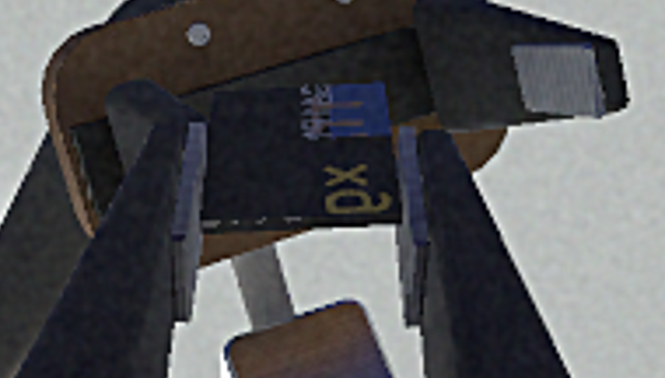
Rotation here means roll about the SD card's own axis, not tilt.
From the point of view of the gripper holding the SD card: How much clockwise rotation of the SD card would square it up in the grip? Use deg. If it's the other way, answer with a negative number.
4
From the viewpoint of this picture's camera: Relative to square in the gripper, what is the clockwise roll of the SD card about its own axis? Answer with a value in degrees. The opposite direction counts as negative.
-4
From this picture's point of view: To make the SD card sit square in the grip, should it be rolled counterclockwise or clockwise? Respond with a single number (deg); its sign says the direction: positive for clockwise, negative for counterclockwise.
4
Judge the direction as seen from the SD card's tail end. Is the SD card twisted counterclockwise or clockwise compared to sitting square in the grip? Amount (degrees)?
counterclockwise, 4°
